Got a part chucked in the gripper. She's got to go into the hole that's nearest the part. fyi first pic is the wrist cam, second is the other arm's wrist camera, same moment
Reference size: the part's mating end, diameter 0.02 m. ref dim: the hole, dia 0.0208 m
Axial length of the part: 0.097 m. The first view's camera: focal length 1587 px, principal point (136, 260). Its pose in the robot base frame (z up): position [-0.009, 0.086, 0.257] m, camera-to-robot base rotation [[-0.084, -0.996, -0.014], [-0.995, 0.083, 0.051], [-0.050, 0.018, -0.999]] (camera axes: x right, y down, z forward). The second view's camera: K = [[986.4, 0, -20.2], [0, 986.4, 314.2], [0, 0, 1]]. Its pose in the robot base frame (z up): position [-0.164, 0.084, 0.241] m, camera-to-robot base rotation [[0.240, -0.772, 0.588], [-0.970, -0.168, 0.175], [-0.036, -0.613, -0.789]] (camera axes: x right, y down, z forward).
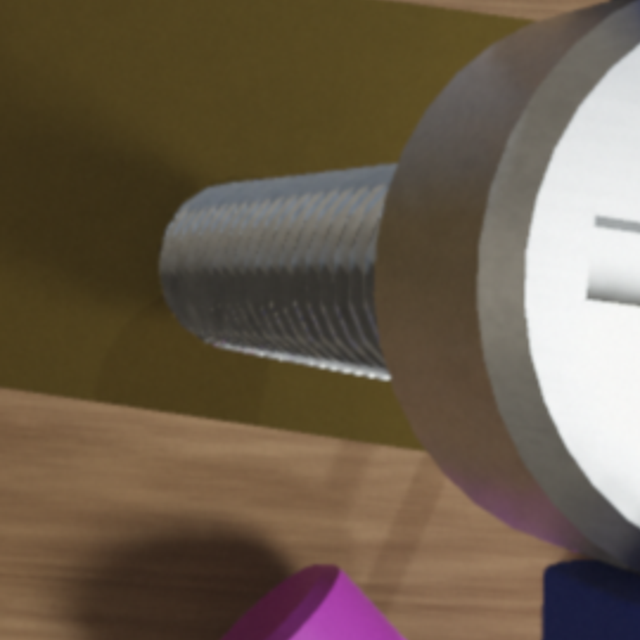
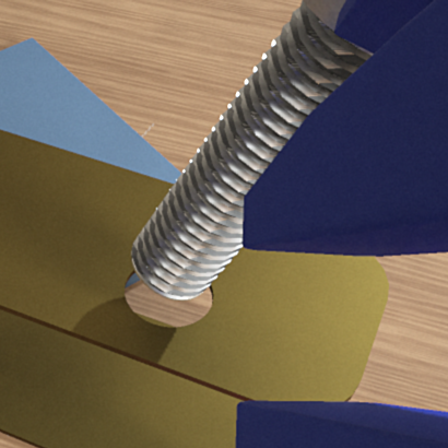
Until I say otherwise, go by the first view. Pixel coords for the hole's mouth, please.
(241, 259)
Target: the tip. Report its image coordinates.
(234, 266)
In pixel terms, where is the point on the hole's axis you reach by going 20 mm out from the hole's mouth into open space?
(244, 262)
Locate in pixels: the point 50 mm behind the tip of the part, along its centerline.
(423, 272)
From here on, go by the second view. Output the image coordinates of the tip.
(169, 266)
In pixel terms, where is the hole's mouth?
(168, 292)
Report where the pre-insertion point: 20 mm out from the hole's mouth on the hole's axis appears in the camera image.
(179, 234)
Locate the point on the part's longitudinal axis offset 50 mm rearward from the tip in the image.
(284, 117)
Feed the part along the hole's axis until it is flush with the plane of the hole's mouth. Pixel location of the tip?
(164, 293)
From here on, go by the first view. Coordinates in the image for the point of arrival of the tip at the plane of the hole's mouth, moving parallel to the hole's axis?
(233, 264)
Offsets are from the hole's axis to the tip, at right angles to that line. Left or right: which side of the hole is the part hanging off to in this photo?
left
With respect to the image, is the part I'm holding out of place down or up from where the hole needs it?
down
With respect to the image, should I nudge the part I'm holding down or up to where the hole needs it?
up
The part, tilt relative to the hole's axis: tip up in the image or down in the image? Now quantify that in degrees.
Down, 1 degree
